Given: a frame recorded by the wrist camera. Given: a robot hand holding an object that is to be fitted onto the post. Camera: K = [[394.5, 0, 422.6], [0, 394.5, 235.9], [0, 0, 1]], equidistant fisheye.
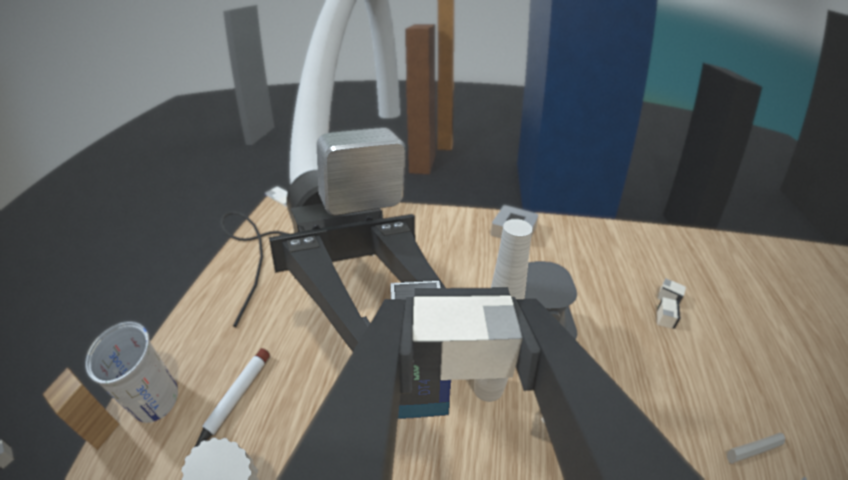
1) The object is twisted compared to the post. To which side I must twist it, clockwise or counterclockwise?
Counterclockwise
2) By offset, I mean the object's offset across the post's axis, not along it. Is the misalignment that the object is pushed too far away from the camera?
No
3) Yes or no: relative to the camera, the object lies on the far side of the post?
No
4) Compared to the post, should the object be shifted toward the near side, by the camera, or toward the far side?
Toward the far side, 41.3 mm.
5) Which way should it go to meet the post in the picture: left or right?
Left
